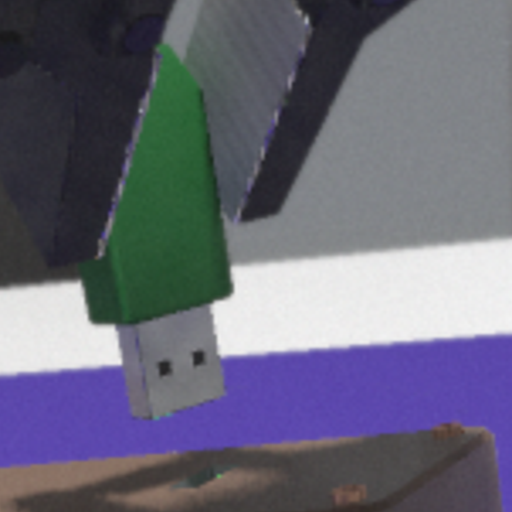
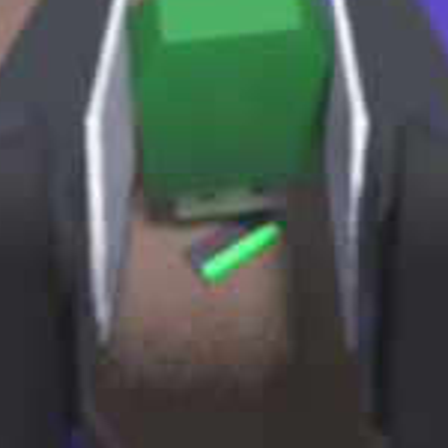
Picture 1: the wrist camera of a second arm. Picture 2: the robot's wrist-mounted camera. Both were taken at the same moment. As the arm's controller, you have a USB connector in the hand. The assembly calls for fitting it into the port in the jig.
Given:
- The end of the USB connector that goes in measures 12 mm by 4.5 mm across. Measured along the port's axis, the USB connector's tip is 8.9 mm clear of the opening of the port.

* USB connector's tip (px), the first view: (179, 407)
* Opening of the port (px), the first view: (204, 476)
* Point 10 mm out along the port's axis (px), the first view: (190, 398)
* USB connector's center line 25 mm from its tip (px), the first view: (144, 203)
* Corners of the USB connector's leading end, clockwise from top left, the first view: (131, 418), (206, 394), (227, 396), (151, 420)
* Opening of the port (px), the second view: (236, 240)
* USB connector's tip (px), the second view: (230, 193)
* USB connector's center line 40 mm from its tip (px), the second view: (228, 18)
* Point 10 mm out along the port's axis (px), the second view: (238, 205)
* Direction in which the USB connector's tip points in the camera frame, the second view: [0.00, 0.46, 0.89]
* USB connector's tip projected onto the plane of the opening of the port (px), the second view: (229, 224)
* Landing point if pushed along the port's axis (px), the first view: (191, 477)

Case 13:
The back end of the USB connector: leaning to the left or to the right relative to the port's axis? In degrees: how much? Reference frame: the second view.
Left, 1°

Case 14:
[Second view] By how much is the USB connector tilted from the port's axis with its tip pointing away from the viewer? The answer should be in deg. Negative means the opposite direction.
2

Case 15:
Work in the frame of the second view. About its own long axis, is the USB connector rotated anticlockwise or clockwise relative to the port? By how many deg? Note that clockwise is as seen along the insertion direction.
Clockwise, 27°

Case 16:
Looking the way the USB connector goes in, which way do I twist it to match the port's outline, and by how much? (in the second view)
Counterclockwise, 27°

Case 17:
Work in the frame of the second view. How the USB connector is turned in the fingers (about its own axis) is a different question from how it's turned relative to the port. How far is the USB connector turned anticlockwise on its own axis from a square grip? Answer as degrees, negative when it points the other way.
8

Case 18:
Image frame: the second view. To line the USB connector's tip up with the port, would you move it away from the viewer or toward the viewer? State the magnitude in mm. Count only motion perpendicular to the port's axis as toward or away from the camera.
Toward, 1.8 mm
